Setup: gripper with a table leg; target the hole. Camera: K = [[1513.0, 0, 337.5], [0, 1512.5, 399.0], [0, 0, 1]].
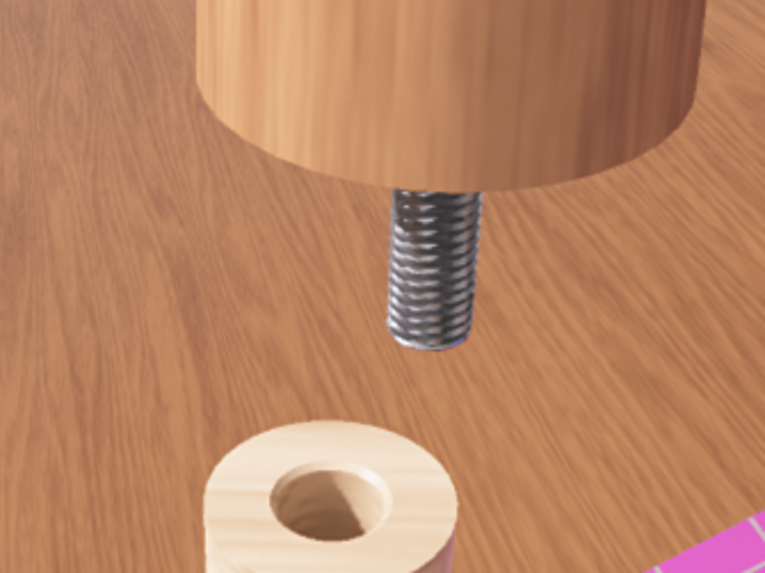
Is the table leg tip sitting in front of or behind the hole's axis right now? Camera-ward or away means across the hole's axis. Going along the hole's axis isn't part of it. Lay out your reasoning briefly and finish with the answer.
Leading end at (429,328), hole at (330,499)
Gap along the axis ≈ 3.3 mm
Pushed straight in, it lands at (426,366)
Its miss has a component of 137.8 px away from the viewer
Scale that way ≈ 9.46 px/mm
Offset = 137.8 / 9.46 = 14.6 mm
=> Behind
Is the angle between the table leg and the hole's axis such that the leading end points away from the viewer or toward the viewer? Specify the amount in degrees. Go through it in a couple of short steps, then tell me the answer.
If it were straight, the table leg would be seen about 55° from end-on
It's seen about 54° from end-on
Its rear end leans 55 - 54 = 1° toward the viewer, so its leading end points away from the viewer
=> Away, 1°
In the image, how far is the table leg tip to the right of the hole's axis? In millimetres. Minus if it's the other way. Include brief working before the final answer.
Leading end at (429,328), hole at (330,499)
Gap along the axis ≈ 3.3 mm
Pushed straight in, it lands at (426,366)
Its miss has a component of 88.5 px to the right
Scale that way ≈ 15.07 px/mm
Offset = 88.5 / 15.07 = 5.9 mm
=> 5.9
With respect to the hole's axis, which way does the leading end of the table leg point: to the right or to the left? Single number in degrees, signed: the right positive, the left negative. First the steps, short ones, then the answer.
Leading end at (429,328)
20 mm back along its center line: (444,61)
If it were straight, that would be at (449,58)
The difference has a component of 4.9 px to the left
At about 16.53 px/mm, that's 4.9 / 16.53 = 0.3 mm
Its rear end leans asin(0.3 / 20) = 1° that way, so its leading end points to the right
=> 1
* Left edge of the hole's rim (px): (276,497)
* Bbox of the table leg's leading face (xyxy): [388, 303, 471, 353]
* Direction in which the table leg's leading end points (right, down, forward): [-0.01, 0.78, 0.63]
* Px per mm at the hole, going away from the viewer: 10.6
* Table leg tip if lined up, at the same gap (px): (331,459)
